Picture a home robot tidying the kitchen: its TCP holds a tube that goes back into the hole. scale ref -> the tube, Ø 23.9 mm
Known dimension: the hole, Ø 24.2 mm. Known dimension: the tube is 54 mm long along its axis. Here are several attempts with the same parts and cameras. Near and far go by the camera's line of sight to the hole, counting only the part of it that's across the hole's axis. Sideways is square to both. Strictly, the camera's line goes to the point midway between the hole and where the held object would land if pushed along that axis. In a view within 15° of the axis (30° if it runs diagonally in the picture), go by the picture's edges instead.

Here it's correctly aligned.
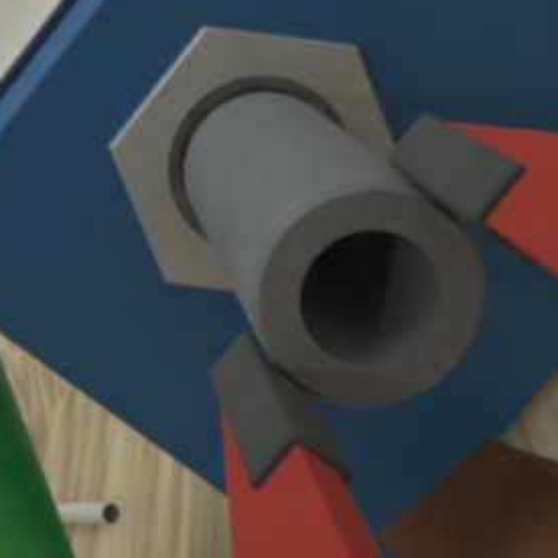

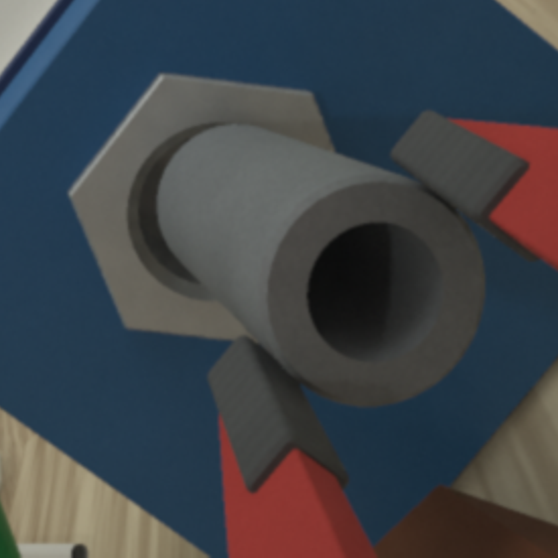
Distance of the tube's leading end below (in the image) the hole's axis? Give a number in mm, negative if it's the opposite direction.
-2
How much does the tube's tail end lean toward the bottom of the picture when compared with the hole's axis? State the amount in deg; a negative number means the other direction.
-4
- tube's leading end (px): [235, 203]

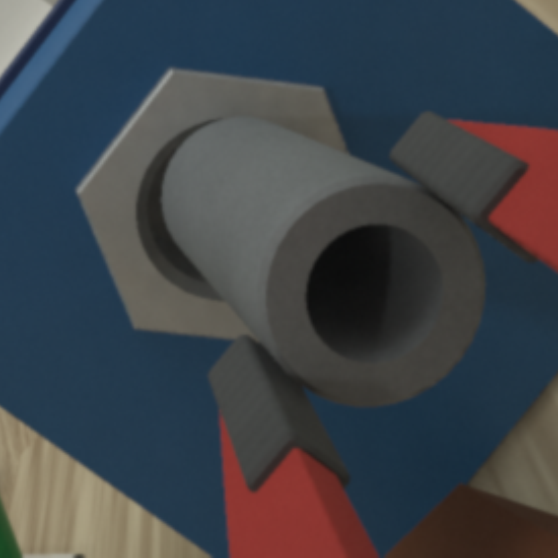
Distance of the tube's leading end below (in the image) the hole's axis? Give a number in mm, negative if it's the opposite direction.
-2
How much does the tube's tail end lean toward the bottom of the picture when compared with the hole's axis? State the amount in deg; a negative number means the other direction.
-2
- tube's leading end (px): [240, 196]

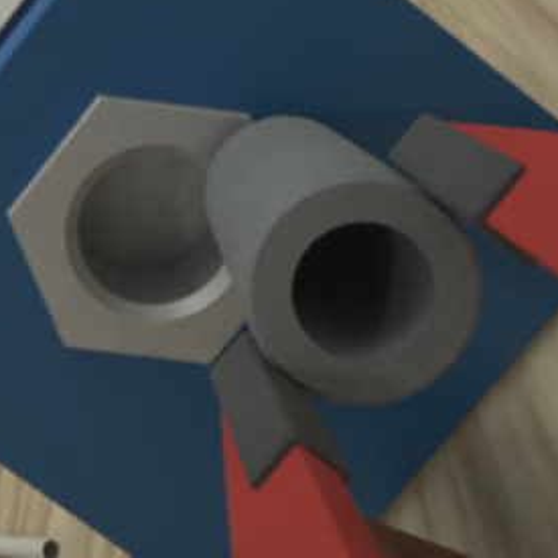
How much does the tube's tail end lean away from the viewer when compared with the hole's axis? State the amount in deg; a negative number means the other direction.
-6
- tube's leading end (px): [285, 195]

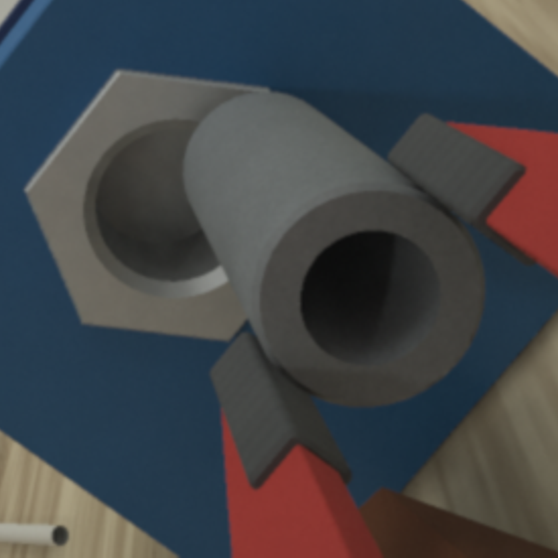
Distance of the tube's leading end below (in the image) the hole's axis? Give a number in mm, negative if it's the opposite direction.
-7
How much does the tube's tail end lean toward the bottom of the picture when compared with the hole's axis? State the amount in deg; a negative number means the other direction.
0
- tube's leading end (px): [262, 170]

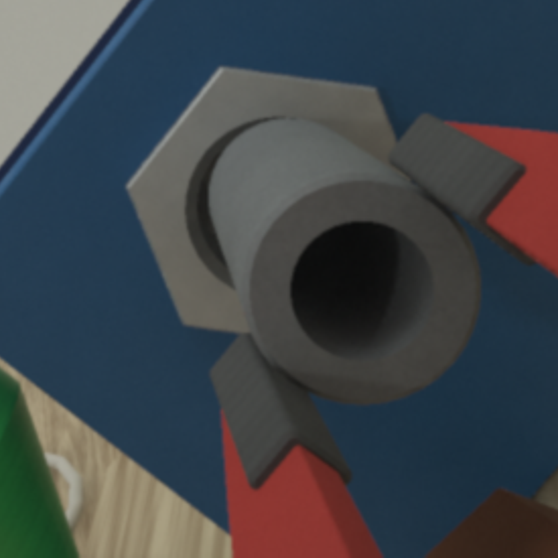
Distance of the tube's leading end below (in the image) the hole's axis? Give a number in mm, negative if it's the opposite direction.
-2
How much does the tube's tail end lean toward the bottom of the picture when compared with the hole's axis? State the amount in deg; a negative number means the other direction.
-2
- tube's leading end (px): [289, 197]

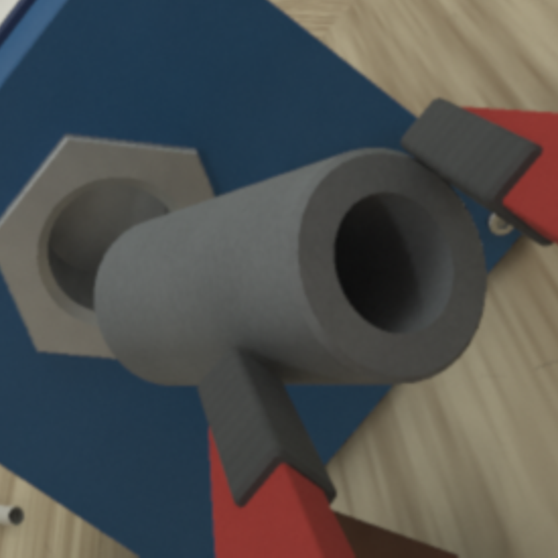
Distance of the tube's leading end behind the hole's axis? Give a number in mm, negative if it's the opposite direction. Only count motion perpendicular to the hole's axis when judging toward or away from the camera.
-4
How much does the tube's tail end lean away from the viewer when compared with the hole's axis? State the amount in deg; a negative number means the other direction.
-19
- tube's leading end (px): [170, 300]

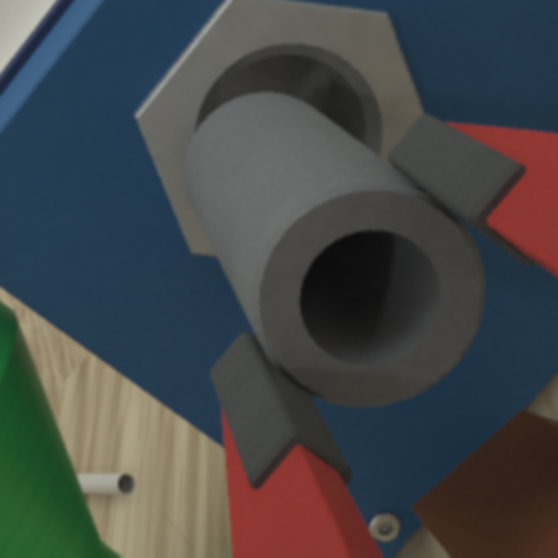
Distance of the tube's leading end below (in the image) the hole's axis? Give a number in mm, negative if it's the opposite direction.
5
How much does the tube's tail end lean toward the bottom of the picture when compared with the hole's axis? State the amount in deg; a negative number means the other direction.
-1
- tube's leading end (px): [263, 171]
